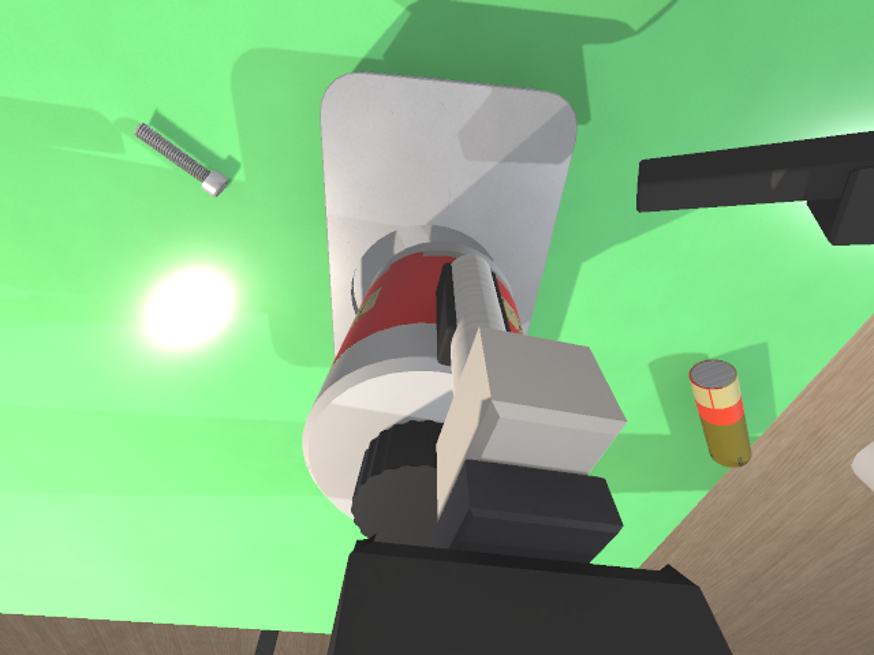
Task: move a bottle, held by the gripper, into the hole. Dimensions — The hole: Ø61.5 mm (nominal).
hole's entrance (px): (427, 298)
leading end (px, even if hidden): (440, 310)
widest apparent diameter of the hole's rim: 151 px
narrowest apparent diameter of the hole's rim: 133 px
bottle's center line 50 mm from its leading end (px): (433, 389)
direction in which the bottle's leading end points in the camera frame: [0.05, -0.49, 0.87]
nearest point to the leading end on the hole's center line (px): (427, 307)
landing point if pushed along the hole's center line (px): (439, 301)
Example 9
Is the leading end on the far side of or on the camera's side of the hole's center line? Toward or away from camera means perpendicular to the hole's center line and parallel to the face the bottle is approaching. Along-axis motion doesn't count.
far side
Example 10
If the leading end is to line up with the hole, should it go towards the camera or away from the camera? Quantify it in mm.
towards, 1.5 mm
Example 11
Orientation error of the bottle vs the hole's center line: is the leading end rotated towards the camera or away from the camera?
away
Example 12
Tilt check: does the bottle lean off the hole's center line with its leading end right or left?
right
